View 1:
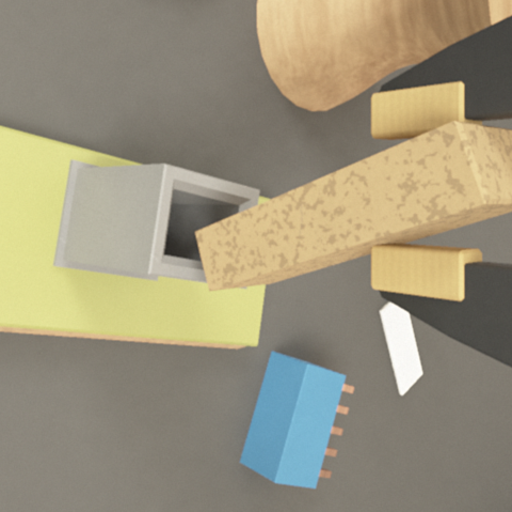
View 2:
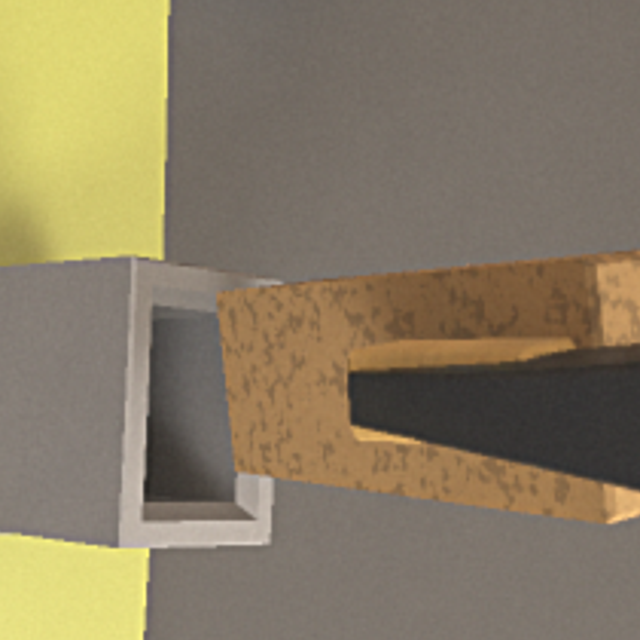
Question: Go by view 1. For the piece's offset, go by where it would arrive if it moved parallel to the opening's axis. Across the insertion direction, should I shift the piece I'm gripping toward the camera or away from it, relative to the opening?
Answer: I should shift it toward the camera.
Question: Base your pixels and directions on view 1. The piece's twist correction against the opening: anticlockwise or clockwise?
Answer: The twist correction is clockwise.
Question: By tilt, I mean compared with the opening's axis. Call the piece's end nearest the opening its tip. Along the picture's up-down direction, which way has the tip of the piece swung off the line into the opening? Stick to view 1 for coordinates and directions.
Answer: Downward
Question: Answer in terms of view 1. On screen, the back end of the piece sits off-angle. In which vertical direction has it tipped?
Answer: Up
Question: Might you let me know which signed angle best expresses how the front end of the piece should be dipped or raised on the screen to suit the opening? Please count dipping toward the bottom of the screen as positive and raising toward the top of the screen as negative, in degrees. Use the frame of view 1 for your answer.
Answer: -19°
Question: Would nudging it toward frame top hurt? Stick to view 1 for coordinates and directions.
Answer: No
